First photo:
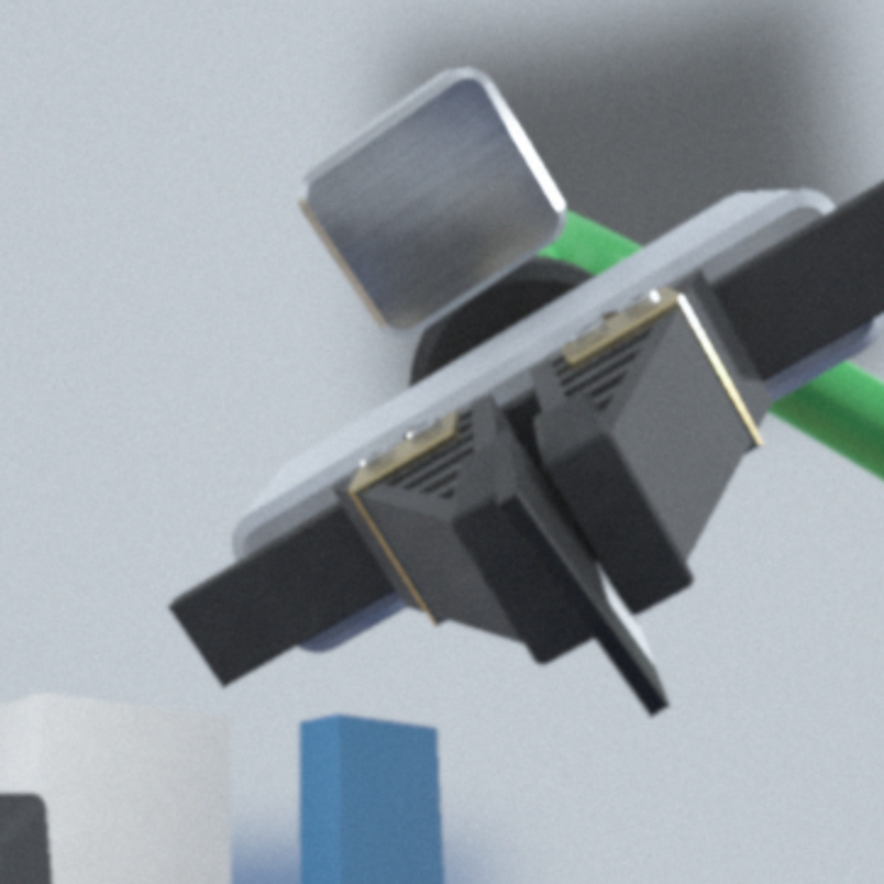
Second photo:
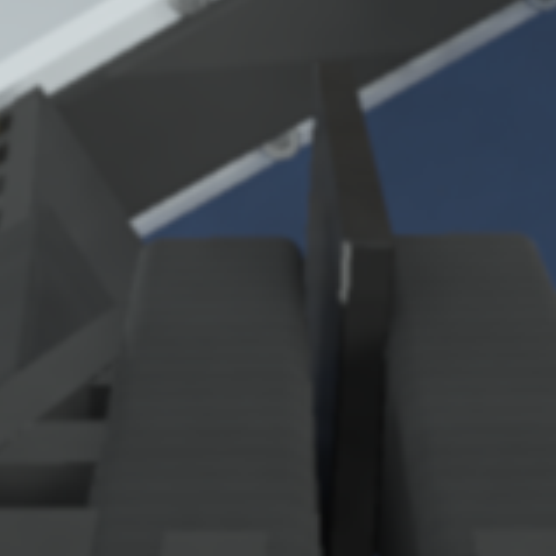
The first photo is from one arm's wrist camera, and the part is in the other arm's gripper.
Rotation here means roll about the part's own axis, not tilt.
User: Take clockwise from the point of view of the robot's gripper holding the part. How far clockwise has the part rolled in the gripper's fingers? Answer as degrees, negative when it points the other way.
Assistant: 4
